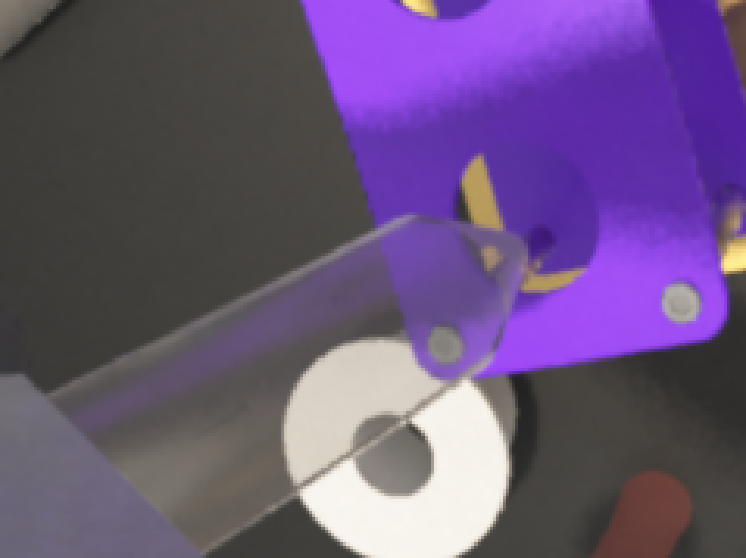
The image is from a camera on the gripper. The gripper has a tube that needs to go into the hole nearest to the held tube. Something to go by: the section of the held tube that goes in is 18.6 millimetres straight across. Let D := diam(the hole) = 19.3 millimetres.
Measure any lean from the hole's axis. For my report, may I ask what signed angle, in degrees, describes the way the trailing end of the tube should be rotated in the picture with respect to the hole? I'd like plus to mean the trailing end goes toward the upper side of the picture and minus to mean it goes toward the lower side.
+5.6°
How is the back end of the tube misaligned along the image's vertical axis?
Tilted down
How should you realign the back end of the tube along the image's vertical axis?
Tilt it up
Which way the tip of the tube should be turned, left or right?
It should be turned to the left.
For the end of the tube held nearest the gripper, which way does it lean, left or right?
left
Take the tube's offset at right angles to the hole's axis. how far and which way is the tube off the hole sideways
1 mm right
